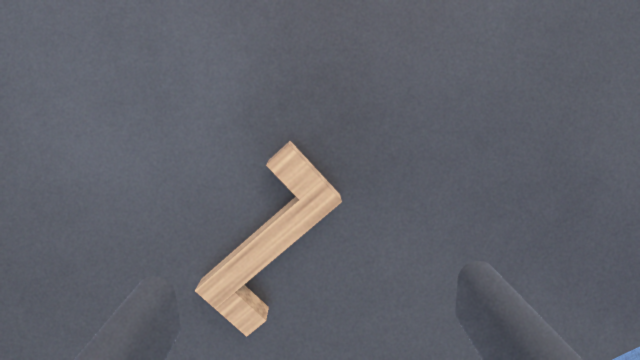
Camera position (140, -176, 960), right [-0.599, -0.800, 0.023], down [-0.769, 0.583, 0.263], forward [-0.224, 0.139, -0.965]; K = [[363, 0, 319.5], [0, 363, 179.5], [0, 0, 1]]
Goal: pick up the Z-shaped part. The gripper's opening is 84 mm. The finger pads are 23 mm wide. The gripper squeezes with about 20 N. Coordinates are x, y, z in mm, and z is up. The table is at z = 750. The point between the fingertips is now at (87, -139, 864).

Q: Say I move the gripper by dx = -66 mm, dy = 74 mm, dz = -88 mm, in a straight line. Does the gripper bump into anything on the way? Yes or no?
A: No

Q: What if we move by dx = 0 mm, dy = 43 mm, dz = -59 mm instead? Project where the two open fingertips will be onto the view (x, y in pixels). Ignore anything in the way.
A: (154, 281) and (331, 272)

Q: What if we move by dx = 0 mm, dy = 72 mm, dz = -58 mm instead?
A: (110, 314) and (284, 305)

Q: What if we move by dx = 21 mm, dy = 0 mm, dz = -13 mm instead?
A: (147, 237) and (406, 225)
